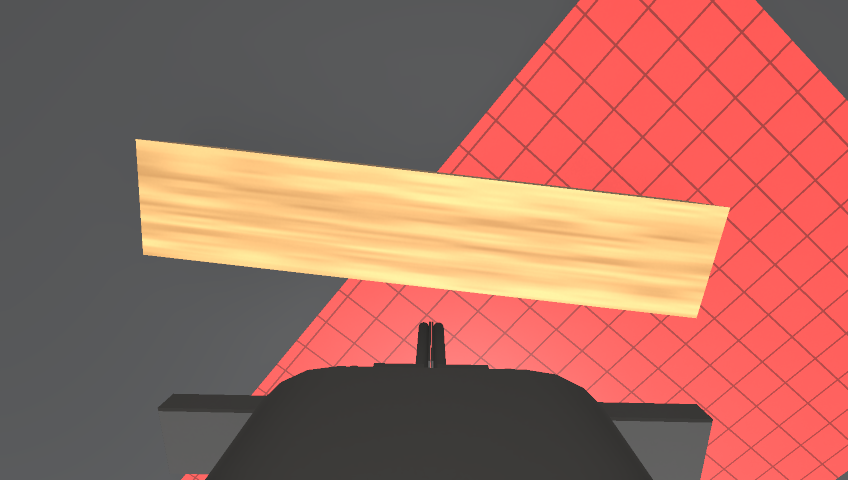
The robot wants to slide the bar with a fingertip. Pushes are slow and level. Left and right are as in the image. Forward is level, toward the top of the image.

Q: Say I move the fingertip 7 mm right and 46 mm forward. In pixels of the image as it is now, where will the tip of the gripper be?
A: (451, 216)

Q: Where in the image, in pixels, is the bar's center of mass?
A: (426, 226)

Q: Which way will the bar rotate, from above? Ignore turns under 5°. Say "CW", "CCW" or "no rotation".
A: CCW

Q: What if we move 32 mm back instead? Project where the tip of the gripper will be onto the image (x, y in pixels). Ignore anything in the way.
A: (430, 407)

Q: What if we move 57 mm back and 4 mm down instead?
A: (430, 452)

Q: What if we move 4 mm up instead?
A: (431, 340)
